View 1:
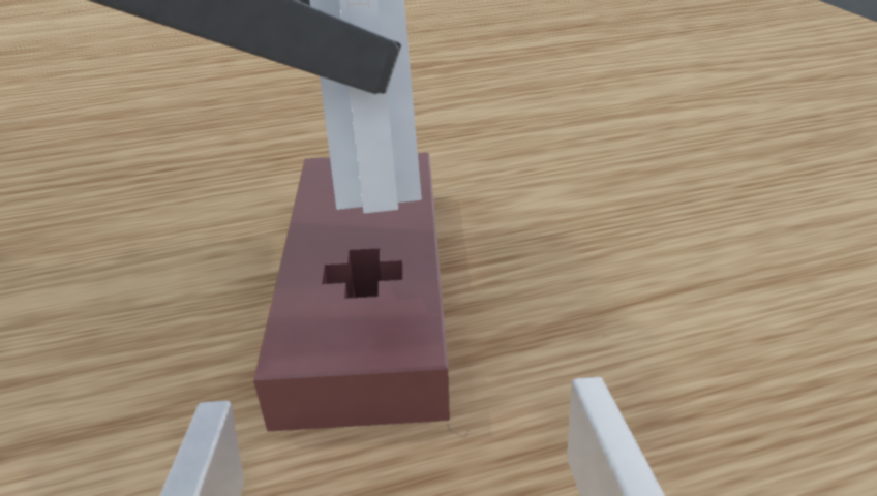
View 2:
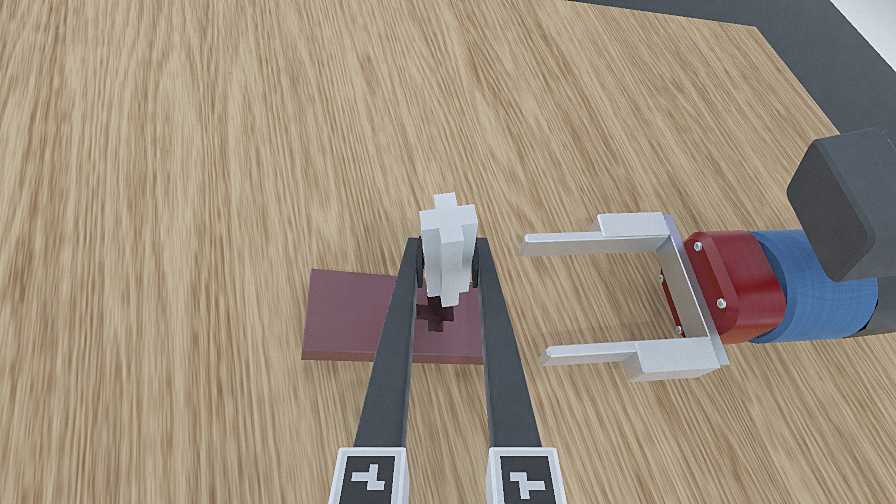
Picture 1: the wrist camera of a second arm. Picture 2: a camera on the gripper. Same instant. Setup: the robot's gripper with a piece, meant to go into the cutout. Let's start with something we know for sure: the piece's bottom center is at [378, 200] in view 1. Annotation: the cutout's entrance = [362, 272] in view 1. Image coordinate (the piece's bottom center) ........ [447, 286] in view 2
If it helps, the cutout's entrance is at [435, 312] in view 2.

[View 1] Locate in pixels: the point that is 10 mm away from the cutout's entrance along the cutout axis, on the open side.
[359, 240]

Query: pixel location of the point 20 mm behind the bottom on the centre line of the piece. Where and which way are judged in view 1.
[369, 115]

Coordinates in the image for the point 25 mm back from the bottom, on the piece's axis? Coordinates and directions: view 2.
[447, 265]

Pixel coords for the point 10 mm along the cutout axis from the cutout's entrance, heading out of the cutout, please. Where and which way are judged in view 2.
[440, 306]

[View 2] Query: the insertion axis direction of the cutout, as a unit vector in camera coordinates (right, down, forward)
[-0.30, 0.46, 0.83]

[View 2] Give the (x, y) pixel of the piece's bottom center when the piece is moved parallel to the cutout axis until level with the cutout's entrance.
[435, 302]

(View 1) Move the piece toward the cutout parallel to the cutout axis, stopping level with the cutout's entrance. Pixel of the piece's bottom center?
[385, 271]

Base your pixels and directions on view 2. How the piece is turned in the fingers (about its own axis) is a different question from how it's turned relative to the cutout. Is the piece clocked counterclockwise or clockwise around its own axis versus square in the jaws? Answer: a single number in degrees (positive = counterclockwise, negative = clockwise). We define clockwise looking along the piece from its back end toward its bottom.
9

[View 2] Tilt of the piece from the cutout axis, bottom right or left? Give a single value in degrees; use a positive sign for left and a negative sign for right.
-17

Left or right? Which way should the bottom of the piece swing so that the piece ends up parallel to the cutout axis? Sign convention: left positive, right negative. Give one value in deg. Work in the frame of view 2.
17

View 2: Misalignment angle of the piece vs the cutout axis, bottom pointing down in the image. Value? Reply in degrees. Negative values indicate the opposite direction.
-3

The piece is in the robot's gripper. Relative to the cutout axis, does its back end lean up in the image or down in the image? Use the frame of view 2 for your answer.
Down

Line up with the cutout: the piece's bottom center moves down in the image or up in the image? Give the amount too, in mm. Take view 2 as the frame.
5.7 mm down

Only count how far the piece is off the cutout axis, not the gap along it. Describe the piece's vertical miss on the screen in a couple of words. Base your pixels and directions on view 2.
Too far up

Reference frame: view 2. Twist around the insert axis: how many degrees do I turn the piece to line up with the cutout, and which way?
6°, clockwise

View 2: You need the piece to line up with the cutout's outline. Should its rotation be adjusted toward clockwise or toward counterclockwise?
It should be adjusted toward clockwise.

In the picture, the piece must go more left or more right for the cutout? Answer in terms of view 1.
More left

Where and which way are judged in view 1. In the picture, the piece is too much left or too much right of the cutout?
Too much right
